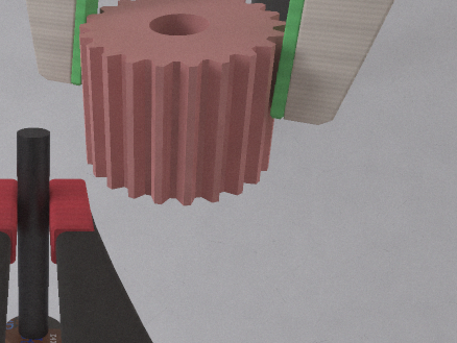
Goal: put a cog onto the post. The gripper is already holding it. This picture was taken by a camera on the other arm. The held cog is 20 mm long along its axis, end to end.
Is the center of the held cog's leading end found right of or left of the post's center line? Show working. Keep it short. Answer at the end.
Leading end at x=175, y=151, post at x=33, y=132
Gap along the axis ≈ 4.9 mm
Pushed straight on, it lands at x=172, y=182
Its miss has a component of 139.3 px right
Scale that way ≈ 5.97 px/mm
Offset = 139.3 / 5.97 = 23.3 mm
Answer: right
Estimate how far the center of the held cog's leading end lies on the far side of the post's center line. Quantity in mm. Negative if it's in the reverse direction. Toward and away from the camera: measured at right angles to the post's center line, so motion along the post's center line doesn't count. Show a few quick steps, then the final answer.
Leading end at x=175, y=151, post at x=33, y=132
Gap along the axis ≈ 4.9 mm
Pushed straight on, it lands at x=172, y=182
Its miss has a component of 44.7 px closer to the camera
Scale that way ≈ 1.98 px/mm
Offset = 44.7 / 1.98 = 22.6 mm
Answer: -22.6
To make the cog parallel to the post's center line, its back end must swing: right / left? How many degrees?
4 deg right
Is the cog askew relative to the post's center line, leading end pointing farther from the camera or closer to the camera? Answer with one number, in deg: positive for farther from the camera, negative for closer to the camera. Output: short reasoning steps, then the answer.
If it were straight, the cog would be seen about 71° from end-on
It's seen about 58° from end-on
Its back end leans 71 - 58 = 13° closer to the camera, so its leading end points farther from the camera
Answer: +13
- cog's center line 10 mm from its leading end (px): x=177, y=90
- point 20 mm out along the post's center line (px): x=33, y=24
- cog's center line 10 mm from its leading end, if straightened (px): x=180, y=85
